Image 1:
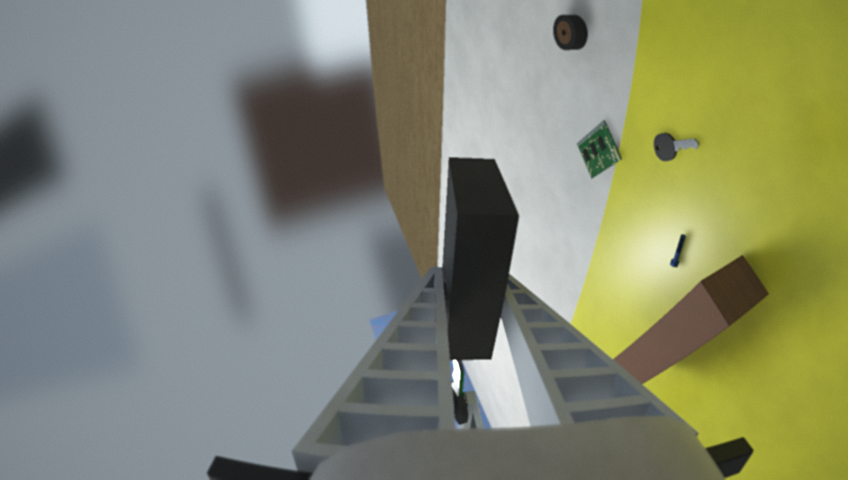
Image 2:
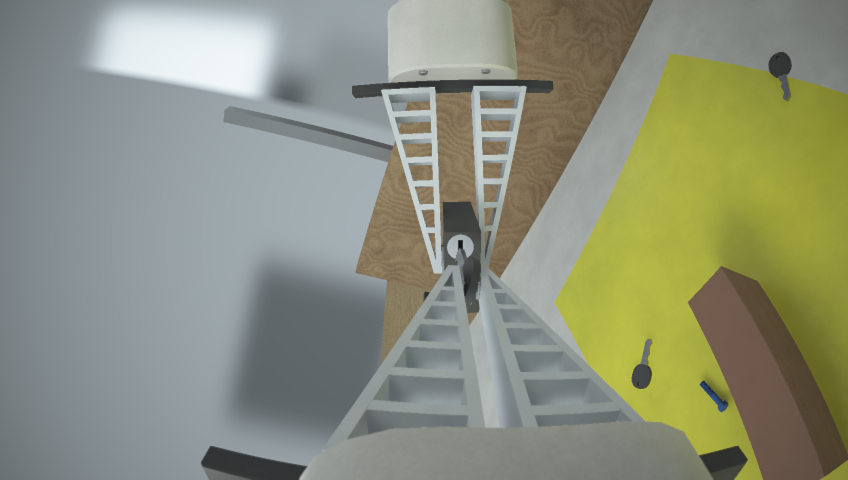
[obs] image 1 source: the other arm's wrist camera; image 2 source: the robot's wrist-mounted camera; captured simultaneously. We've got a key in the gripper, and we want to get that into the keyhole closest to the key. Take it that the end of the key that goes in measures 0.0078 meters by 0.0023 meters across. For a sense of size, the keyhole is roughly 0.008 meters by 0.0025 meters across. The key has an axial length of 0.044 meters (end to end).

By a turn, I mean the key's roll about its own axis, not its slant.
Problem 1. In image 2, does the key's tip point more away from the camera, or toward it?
away

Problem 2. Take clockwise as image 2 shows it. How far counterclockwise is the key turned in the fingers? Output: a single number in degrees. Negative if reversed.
-14.2
